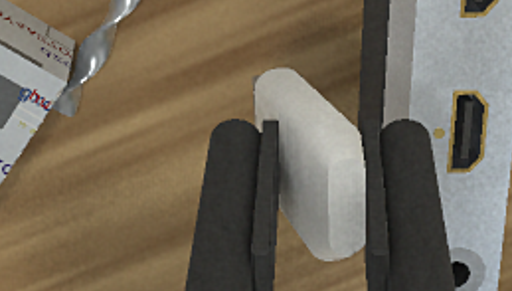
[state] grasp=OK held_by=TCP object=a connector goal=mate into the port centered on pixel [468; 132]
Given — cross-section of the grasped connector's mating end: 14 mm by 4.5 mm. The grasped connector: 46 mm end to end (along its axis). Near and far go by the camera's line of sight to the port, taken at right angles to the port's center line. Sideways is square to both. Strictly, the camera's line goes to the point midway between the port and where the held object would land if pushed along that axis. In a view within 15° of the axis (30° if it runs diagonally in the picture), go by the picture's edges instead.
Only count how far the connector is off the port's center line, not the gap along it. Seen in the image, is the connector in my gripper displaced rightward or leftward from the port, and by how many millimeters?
Leftward, 31.6 mm
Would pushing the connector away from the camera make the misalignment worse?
No
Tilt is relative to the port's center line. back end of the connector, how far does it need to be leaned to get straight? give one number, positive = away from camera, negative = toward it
+3°
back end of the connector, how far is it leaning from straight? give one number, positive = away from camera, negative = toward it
-3°
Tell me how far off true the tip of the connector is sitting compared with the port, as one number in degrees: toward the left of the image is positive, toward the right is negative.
11°
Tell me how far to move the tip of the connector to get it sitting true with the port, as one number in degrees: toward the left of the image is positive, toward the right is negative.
-11°
